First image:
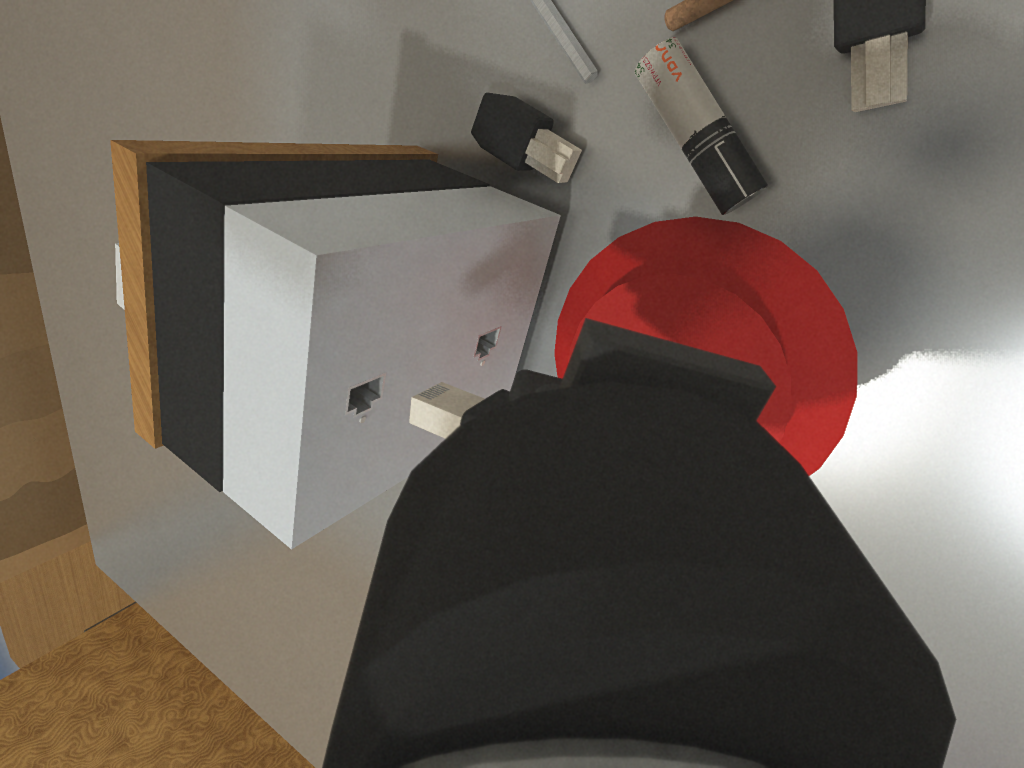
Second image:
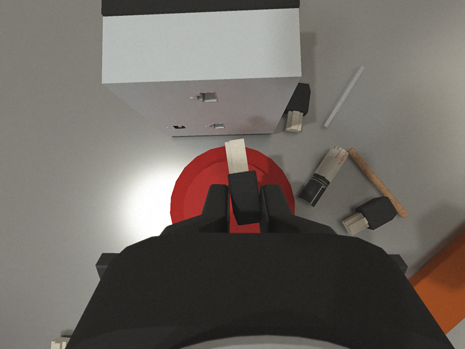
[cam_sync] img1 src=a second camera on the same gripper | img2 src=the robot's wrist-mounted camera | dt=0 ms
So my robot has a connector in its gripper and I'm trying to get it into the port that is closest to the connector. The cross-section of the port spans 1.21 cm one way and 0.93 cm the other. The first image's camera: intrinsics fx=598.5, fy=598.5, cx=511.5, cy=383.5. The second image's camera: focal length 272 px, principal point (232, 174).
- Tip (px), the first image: (425, 401)
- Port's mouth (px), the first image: (365, 393)
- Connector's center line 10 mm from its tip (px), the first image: (460, 416)
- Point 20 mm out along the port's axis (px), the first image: (421, 429)
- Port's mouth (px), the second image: (208, 97)
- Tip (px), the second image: (236, 141)
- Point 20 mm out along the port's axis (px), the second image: (209, 136)
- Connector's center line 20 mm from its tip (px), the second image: (242, 183)
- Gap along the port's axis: 24.1 mm
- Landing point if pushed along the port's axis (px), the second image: (235, 91)
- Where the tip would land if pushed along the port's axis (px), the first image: (352, 356)

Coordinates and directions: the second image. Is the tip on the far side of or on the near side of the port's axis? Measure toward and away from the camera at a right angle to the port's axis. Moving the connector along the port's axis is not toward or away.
Near side

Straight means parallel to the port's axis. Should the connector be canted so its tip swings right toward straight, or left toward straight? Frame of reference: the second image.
Right

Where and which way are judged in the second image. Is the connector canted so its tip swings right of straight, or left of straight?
Left

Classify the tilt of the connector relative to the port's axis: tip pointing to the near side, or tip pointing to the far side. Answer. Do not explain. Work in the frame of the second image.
Near side

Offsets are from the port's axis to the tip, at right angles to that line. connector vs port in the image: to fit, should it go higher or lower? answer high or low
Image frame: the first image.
low

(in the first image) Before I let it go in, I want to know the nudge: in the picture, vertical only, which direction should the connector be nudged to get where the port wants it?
Down
